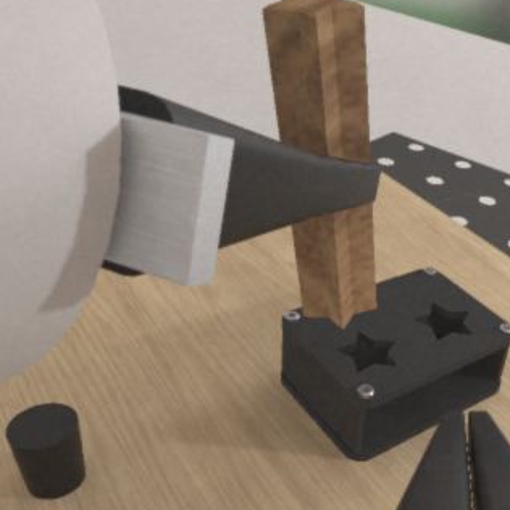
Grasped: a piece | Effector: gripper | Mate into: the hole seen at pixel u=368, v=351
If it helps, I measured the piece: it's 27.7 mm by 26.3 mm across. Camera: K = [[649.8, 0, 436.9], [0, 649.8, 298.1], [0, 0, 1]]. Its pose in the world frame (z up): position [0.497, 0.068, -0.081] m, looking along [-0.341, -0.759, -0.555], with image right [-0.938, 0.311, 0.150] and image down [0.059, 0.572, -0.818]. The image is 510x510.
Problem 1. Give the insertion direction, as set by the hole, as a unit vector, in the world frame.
[0.00, 0.00, -1.00]

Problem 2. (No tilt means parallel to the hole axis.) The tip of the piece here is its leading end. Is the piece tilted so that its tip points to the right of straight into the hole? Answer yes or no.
yes

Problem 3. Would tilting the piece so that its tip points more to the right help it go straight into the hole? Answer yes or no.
no

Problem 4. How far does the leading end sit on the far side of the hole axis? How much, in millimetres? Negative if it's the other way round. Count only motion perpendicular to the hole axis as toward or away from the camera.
-13

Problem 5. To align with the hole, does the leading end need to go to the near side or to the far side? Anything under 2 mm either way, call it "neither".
far side

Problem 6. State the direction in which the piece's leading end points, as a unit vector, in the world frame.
[-0.14, -0.05, -0.99]

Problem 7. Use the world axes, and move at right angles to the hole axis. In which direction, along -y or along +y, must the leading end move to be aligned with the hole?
-y

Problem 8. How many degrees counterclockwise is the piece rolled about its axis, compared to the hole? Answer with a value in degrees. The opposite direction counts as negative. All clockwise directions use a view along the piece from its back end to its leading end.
+26

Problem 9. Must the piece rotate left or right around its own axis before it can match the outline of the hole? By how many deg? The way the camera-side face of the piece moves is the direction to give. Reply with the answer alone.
left, 26°

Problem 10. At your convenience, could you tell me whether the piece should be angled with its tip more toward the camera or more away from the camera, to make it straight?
Toward

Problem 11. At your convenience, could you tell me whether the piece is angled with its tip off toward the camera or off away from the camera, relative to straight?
Away
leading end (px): x=339, y=306
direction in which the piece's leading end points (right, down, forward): [-0.03, 0.77, 0.63]
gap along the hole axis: 32 mm
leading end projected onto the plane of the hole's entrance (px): x=334, y=368
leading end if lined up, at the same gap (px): x=375, y=291
